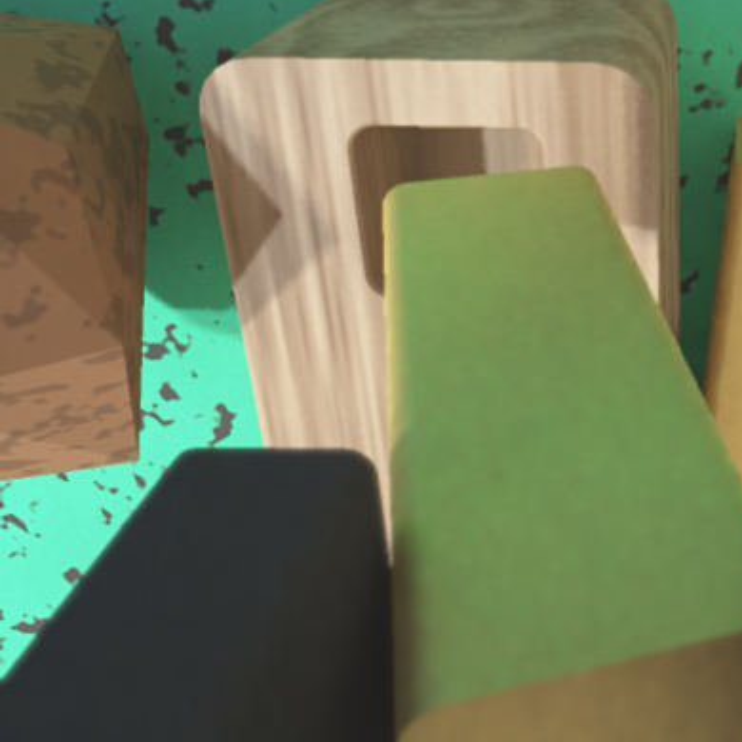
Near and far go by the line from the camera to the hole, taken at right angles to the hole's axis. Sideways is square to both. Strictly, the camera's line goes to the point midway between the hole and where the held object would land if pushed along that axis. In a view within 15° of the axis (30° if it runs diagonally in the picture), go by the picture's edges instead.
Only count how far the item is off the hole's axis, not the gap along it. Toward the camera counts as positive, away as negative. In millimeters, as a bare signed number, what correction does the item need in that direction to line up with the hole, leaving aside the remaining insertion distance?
-4.9
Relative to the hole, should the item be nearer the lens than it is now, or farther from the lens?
Farther
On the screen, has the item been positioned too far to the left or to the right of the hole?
It has been positioned too far to the right.
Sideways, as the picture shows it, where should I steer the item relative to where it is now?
Further left
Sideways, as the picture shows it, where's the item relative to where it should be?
Too far right
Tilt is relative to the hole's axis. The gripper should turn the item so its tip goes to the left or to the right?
So the tip goes to the right.
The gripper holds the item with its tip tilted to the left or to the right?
The tip is tilted to the left.
